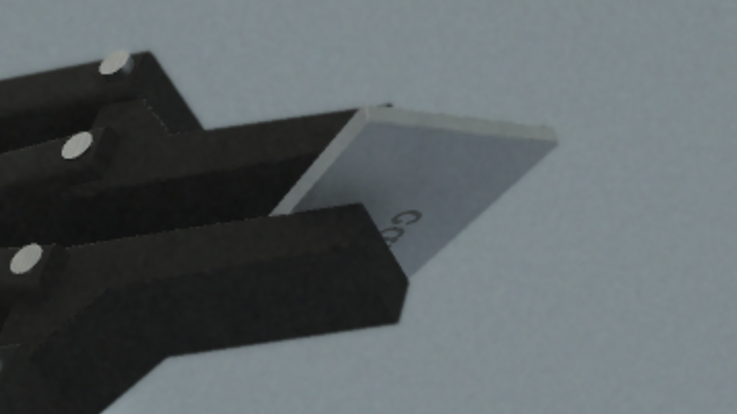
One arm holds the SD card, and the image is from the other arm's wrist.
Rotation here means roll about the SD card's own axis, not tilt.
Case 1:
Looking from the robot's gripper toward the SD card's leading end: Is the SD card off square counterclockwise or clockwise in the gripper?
clockwise

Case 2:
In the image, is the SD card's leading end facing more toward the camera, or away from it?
toward

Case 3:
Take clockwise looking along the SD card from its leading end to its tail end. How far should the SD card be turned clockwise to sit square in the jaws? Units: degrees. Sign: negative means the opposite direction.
+28
